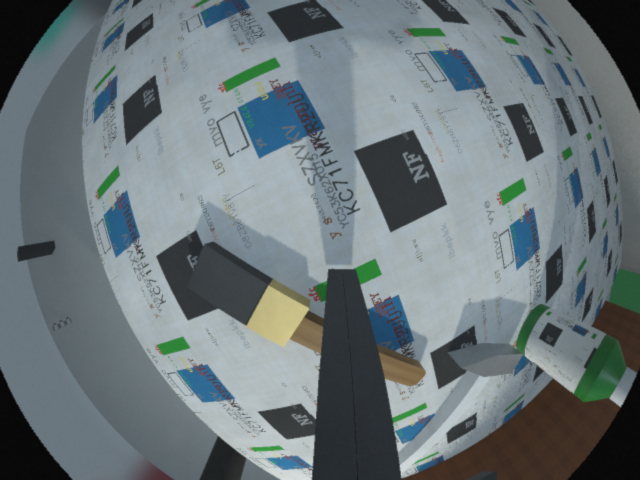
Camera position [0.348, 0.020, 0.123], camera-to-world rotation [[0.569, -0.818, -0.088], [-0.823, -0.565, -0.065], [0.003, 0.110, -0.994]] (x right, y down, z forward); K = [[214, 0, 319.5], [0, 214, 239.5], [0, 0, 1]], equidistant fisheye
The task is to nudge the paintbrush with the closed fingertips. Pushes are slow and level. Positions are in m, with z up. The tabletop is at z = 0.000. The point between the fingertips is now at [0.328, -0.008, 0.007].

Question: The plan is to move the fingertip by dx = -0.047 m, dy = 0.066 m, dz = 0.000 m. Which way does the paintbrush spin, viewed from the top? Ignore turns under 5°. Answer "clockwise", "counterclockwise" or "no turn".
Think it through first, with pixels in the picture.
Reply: The push goes from [340, 274] to [207, 274].
In the picture, it goes mostly left.
The center of mass is at [304, 327].
The push's line passes above the center of mass.
Pushing left, above the center of mass, turns it counterclockwise.
Answer: counterclockwise

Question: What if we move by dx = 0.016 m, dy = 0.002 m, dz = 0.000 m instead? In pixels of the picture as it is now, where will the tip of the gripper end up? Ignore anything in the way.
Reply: [354, 250]
